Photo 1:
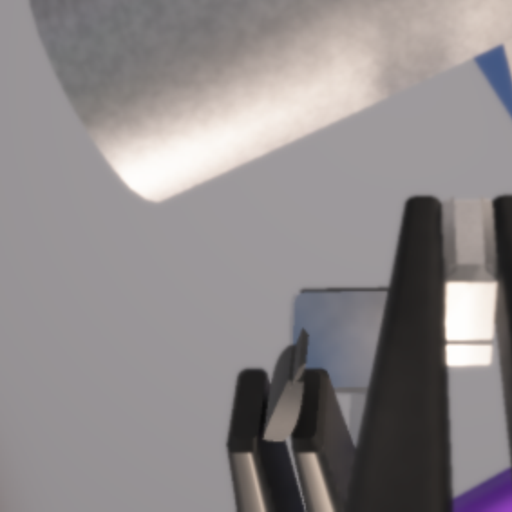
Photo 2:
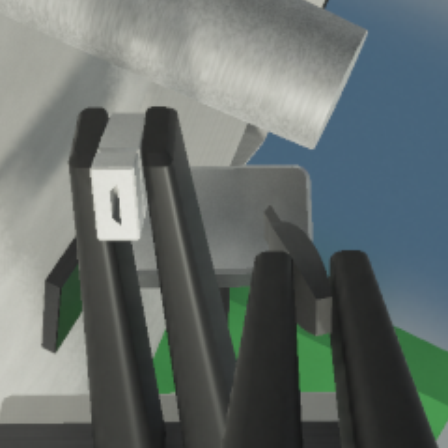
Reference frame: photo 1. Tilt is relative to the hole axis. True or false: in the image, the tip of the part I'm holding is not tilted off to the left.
True
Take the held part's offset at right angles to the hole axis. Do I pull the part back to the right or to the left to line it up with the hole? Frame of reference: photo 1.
right
